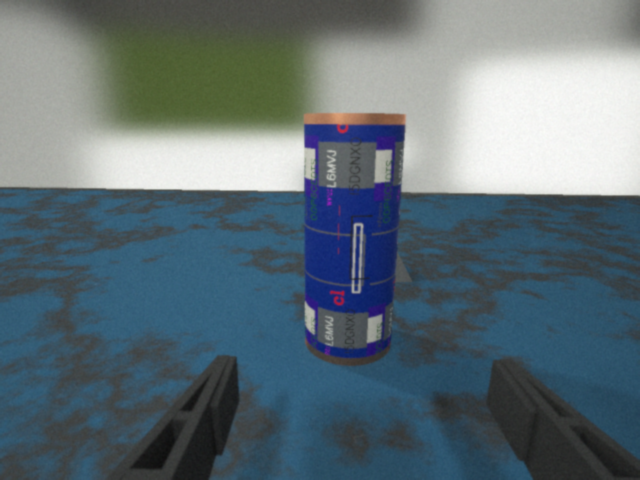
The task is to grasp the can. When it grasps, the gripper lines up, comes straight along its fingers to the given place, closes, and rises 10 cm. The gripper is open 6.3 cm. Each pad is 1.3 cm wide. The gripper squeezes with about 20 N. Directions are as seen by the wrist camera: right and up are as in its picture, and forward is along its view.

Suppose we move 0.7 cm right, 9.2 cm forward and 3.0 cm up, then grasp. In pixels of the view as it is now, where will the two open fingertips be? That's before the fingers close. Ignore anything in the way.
(292, 249) and (420, 250)

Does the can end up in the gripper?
No
